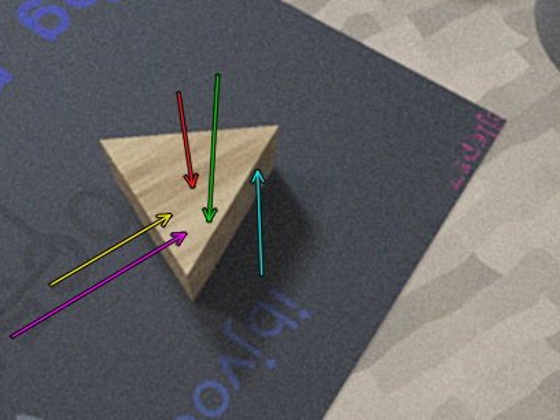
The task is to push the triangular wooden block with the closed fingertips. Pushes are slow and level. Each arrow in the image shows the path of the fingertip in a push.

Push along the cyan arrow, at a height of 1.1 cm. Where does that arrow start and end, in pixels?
From (261, 275) to (257, 171)

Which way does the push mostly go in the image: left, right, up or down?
up

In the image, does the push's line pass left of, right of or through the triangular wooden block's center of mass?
Right of it

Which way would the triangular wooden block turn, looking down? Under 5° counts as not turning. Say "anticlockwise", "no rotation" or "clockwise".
anticlockwise
